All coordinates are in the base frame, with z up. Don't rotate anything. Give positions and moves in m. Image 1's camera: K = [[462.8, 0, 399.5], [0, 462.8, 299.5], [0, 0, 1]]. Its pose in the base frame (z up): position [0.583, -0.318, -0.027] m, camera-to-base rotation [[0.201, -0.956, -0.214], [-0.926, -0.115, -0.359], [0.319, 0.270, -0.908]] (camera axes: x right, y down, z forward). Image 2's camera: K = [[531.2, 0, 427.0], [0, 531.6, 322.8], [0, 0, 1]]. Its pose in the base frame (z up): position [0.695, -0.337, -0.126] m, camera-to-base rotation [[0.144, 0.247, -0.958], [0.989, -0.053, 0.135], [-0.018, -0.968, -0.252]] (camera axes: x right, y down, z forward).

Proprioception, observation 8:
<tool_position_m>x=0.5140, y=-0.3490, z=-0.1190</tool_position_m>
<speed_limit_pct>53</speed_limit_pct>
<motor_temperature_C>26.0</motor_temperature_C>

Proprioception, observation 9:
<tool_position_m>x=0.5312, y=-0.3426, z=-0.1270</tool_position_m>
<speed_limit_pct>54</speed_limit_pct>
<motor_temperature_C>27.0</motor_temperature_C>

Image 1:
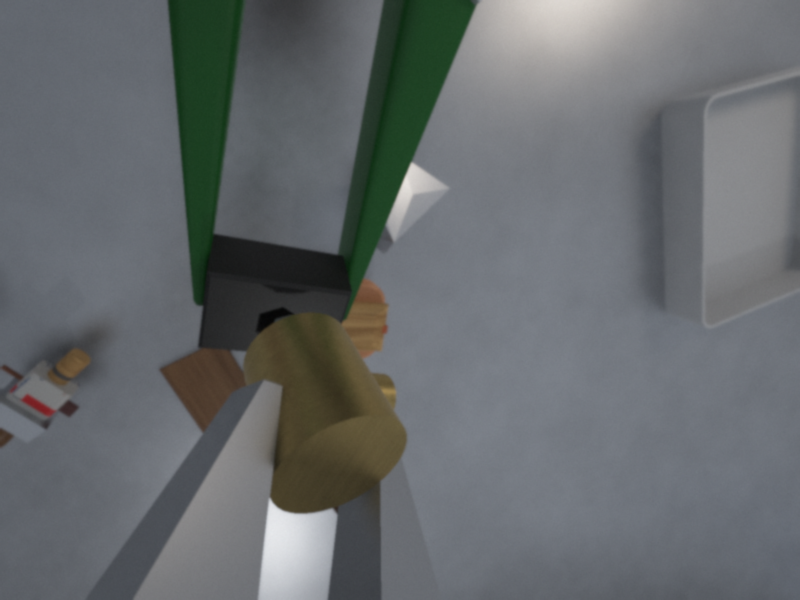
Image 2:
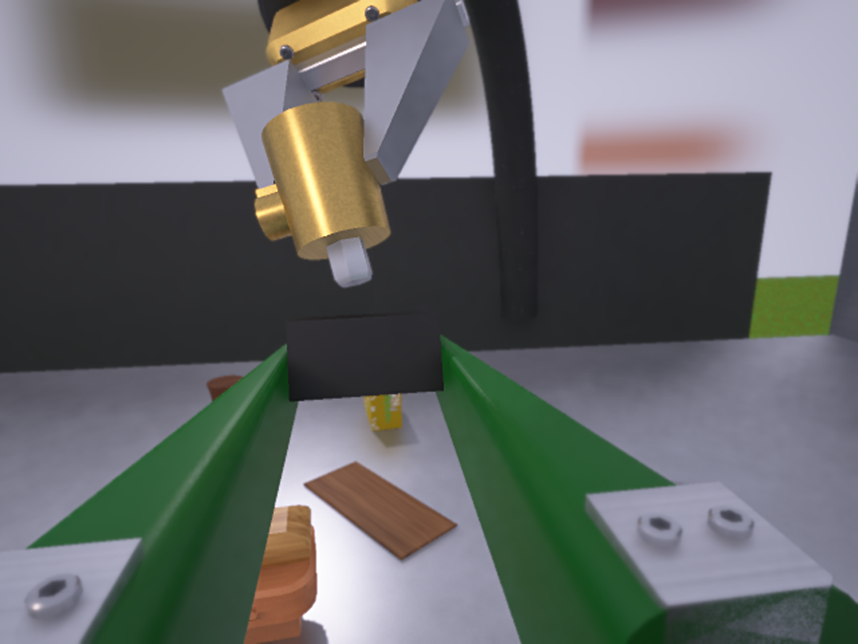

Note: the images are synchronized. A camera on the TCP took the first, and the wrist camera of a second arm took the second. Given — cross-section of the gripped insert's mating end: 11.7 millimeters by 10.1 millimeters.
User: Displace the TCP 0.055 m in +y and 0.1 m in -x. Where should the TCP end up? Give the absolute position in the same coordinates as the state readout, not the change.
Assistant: x=0.4312, y=-0.2876, z=-0.1270
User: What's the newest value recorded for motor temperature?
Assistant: 27.0 C
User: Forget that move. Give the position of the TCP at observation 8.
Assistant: x=0.5140, y=-0.3490, z=-0.1190
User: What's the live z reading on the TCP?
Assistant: -0.1270 m
